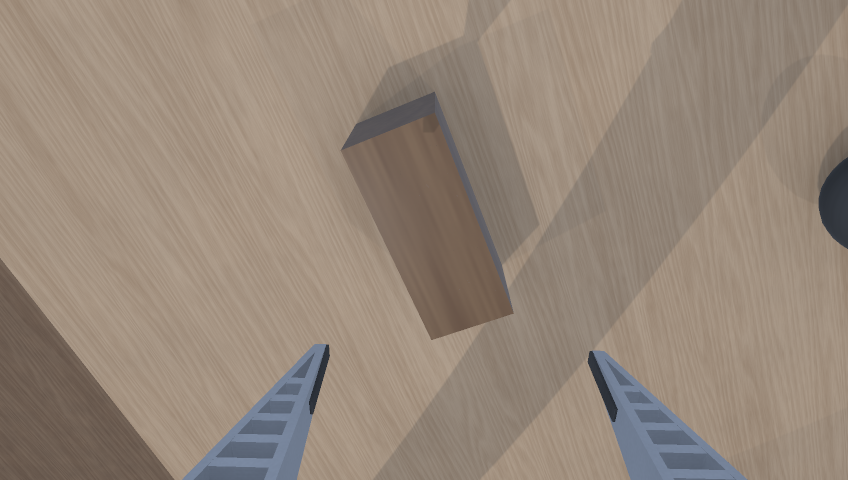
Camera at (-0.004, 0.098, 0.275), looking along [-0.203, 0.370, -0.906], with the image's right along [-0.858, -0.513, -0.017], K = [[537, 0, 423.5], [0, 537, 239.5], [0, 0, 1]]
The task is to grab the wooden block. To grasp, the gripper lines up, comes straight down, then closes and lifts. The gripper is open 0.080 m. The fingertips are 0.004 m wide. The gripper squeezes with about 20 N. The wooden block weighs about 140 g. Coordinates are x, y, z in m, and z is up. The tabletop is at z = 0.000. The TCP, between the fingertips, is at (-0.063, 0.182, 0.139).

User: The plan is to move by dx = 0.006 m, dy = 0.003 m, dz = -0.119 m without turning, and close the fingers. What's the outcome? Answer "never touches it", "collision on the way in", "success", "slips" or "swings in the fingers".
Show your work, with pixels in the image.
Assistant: Open fingertips: (357, 207) and (514, 210)
Their height above the table: 0.020 m
Way in: clear.
The fingers overlap it by 0.031 m from their tips.
Width at the pads: 0.049 m
Once gripped, the pads press on it about 20° from head-on.
Weight: about 140 g
Center of mass: (433, 216), 0.004 m horizontally from the middle of where it's gripped
The pads can hold that.
Answer: success
